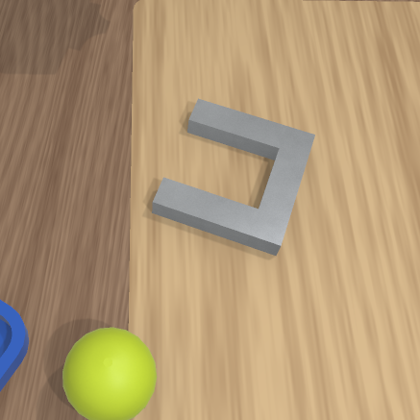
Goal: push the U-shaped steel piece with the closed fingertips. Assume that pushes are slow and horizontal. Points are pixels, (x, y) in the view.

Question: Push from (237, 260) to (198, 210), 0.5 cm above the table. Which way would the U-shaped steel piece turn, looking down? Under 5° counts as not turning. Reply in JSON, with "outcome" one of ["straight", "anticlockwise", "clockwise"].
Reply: {"outcome": "clockwise"}
